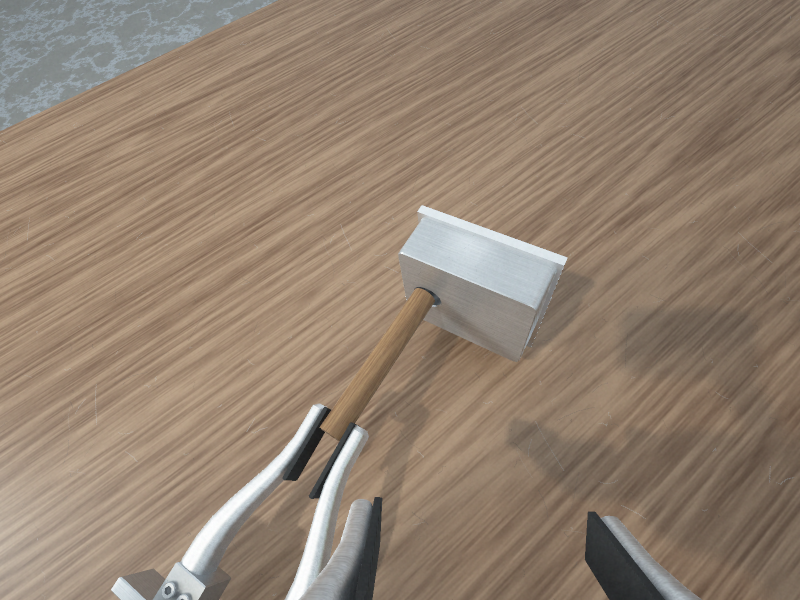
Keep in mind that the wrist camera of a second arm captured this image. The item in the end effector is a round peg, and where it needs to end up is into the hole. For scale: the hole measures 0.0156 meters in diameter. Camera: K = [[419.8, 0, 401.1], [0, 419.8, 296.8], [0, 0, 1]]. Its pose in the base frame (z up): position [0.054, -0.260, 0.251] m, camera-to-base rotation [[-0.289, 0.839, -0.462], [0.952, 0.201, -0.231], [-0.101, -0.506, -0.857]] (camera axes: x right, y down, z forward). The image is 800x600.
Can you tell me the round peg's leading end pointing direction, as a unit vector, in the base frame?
[-0.96, 0.26, 0.00]
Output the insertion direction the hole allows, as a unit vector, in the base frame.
[-0.97, 0.23, 0.00]
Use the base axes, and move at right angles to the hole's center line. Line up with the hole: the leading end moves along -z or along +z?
-z
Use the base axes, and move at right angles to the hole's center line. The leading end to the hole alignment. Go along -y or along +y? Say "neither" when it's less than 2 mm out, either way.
neither
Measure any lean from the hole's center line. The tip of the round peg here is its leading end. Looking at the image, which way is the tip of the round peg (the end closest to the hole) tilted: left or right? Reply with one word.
right
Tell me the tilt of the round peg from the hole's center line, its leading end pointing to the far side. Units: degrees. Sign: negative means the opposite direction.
-1
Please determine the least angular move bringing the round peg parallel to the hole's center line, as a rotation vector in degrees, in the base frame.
[0, 0, 2]
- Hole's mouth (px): (427, 297)
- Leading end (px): (424, 295)
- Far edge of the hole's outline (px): (424, 302)
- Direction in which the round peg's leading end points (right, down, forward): [0.53, -0.76, 0.38]
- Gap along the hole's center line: 1.2 mm
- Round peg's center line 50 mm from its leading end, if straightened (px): (375, 375)
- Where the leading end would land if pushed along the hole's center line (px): (425, 294)
